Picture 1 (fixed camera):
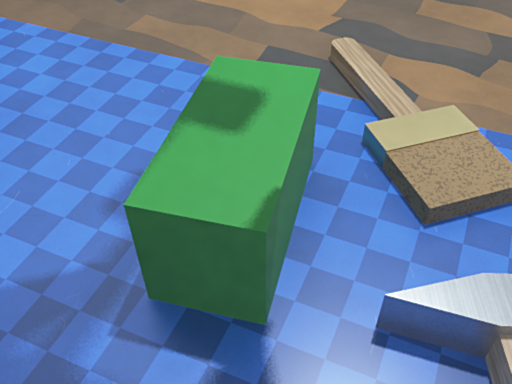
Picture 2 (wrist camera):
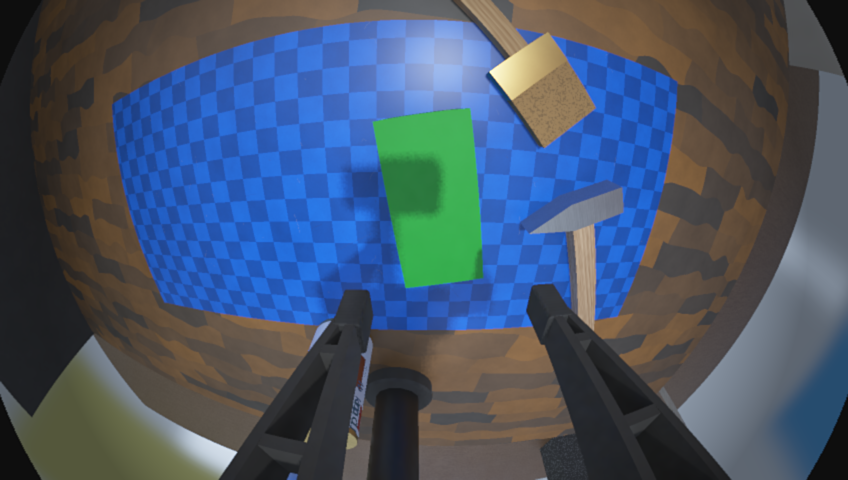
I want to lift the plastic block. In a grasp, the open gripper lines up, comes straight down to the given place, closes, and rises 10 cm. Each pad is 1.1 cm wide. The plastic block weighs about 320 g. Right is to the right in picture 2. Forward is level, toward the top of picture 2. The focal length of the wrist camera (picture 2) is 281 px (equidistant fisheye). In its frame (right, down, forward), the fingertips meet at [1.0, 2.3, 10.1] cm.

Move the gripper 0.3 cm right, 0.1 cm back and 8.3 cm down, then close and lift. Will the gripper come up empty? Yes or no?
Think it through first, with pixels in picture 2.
Open fingertips: [397, 219] and [490, 218]
Their height above the table: 5.3 cm
Way in: a finger hits the plastic block at [395, 233].
Answer: Yes

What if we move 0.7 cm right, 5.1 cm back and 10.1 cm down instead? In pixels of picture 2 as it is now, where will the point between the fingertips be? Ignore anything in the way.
[445, 271]

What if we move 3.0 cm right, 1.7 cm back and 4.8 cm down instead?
[496, 271]

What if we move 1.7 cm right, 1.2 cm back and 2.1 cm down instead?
[484, 293]

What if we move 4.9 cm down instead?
[442, 241]

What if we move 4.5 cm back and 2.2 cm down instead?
[443, 341]

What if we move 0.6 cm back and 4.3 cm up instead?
[463, 417]

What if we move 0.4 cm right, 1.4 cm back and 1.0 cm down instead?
[458, 312]
